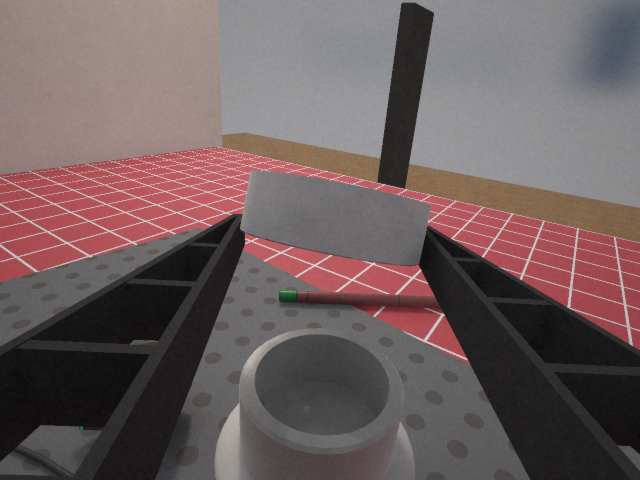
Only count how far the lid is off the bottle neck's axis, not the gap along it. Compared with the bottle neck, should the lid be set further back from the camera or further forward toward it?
Further forward
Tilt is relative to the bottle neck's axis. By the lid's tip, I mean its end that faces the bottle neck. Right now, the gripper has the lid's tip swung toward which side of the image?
Left
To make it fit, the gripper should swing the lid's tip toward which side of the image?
Right
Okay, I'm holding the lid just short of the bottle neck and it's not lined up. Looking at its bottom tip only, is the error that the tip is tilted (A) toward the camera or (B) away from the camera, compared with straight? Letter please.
A
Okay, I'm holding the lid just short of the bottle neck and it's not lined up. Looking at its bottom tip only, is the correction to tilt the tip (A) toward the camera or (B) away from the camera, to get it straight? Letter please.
B
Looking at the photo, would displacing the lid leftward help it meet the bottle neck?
No
